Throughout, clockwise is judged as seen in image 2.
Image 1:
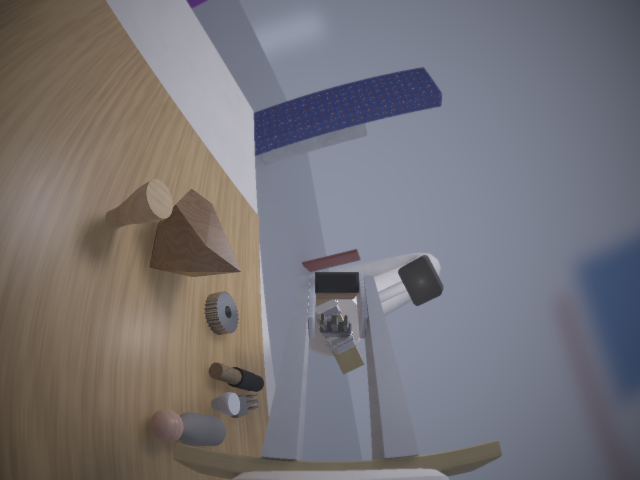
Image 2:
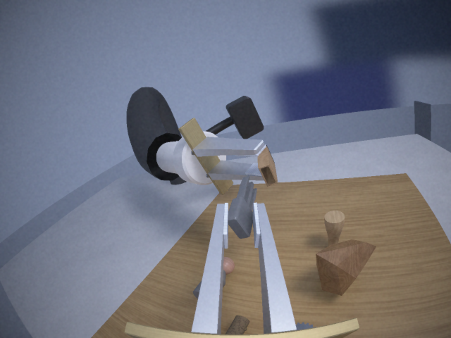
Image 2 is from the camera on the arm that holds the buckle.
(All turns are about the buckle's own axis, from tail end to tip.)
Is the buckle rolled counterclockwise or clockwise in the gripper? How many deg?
Counterclockwise, 28.9°

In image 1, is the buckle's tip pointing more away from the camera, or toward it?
Toward
